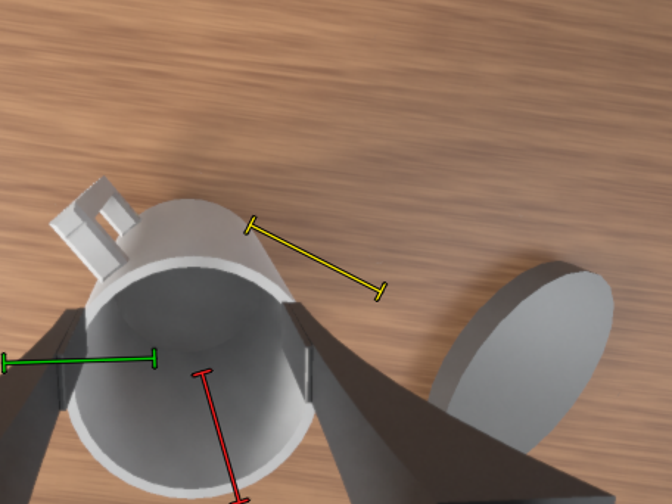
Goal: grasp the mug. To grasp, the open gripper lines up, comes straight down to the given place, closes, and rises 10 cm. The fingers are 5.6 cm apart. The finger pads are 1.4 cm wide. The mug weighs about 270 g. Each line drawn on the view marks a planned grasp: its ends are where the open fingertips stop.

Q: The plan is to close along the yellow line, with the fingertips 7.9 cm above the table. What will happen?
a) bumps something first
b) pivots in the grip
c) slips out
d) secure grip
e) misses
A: e
